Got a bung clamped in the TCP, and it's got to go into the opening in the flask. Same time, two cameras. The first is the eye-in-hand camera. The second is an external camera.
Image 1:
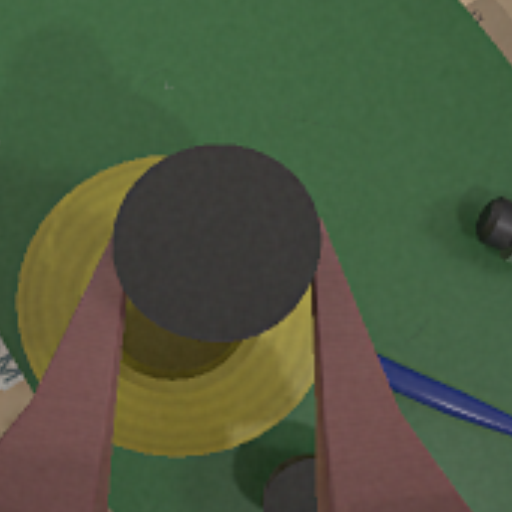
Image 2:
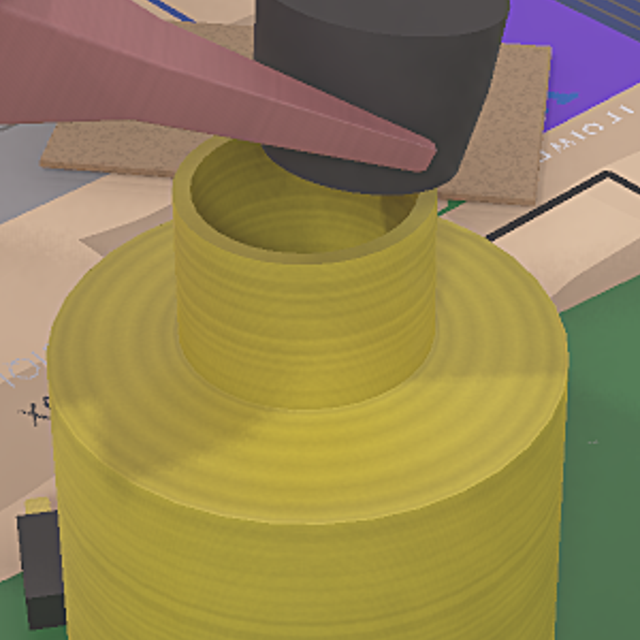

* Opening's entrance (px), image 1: [171, 304]
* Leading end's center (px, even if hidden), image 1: [228, 267]
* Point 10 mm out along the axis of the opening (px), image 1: [170, 303]
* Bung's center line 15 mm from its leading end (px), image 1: [220, 251]
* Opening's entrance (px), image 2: [304, 185]
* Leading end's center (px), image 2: [359, 149]
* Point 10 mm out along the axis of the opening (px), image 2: [303, 127]
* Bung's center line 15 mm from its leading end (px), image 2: [374, 49]
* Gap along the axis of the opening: 13.3 mm
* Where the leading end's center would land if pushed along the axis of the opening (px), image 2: [359, 228]
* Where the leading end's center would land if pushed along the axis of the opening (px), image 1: [225, 271]
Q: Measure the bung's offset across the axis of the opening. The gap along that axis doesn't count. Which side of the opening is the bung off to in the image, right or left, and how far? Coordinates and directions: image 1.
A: Right, 11.1 mm
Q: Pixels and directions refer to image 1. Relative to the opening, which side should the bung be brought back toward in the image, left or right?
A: Left
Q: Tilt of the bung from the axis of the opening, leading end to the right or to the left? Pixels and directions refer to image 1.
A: Right
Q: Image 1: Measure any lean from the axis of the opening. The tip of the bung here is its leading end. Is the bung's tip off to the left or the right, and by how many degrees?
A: The right, 8°
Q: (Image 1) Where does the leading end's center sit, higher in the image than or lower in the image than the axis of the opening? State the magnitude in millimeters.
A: 7.3 mm higher
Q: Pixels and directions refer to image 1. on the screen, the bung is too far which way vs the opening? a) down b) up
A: b
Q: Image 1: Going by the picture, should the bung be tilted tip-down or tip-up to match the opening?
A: tip-up
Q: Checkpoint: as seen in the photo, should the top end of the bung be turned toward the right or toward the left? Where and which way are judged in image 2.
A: left
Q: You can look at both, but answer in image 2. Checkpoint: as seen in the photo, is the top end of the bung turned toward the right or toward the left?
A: right
